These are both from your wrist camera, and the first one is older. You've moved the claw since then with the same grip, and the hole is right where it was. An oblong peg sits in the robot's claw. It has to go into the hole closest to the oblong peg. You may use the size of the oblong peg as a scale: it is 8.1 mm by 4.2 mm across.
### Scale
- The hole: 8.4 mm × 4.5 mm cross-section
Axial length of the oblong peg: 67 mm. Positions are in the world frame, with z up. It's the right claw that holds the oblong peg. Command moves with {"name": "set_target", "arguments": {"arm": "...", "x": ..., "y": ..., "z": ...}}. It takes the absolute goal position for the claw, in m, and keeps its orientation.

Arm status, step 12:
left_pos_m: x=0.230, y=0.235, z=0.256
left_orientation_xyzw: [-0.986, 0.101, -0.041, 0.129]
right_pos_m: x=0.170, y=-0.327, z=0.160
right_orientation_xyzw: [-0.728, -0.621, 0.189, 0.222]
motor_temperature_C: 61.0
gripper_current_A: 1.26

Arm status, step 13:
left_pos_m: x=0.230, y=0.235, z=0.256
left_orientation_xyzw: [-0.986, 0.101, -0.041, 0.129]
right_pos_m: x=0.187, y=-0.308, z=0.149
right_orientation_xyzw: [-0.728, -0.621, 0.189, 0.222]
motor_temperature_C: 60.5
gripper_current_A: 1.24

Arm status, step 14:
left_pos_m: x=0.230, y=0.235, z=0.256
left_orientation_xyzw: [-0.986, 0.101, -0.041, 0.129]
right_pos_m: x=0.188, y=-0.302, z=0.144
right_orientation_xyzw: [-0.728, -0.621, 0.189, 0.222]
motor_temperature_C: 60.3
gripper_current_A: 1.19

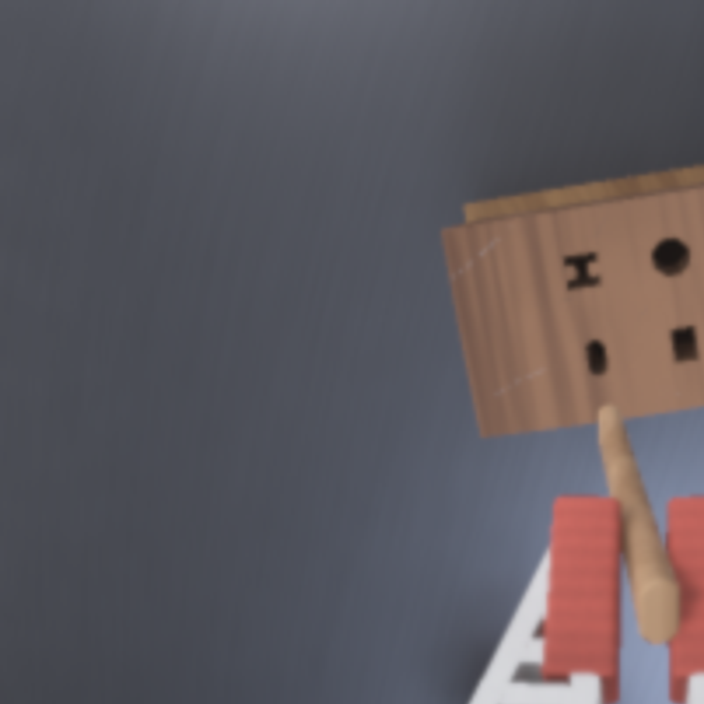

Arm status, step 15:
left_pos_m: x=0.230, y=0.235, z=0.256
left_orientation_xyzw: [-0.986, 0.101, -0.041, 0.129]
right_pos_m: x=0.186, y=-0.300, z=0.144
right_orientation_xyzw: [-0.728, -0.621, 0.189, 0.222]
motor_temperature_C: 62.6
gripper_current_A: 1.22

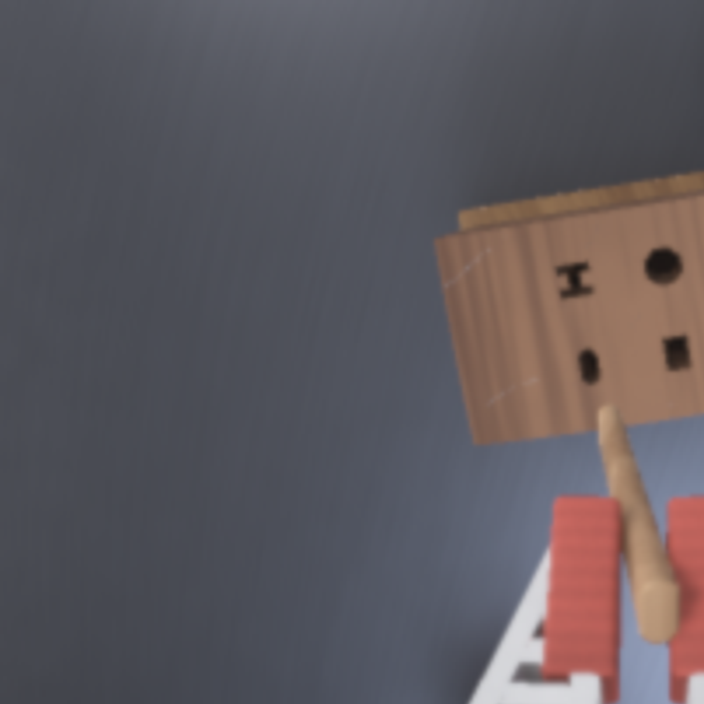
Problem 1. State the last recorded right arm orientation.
[-0.728, -0.621, 0.189, 0.222]
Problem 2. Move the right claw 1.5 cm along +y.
{"name": "set_target", "arguments": {"arm": "right", "x": 0.186, "y": -0.285, "z": 0.144}}
